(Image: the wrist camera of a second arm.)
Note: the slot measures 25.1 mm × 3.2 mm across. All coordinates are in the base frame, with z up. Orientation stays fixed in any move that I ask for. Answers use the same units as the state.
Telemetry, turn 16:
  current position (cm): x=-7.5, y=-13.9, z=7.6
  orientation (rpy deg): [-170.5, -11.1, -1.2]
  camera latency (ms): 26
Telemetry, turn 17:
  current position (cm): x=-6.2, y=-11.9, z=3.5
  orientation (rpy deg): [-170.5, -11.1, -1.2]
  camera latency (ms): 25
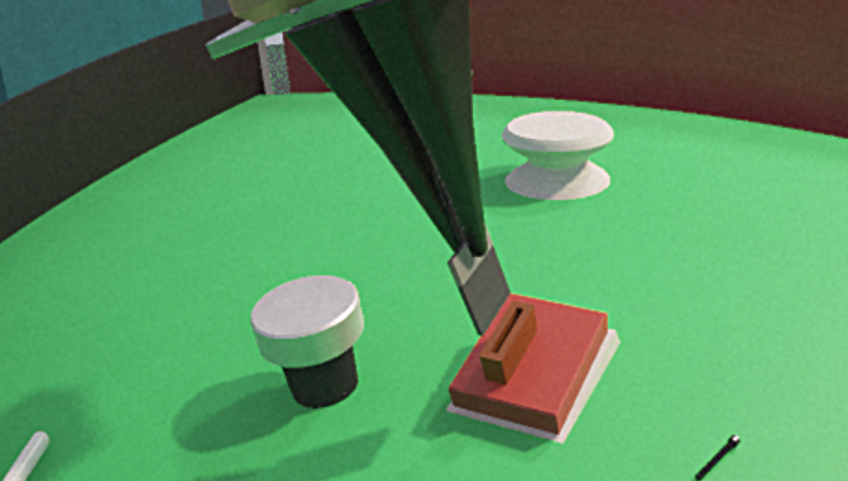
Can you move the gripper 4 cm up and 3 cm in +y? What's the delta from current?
x=0.0, y=3.0, z=4.0
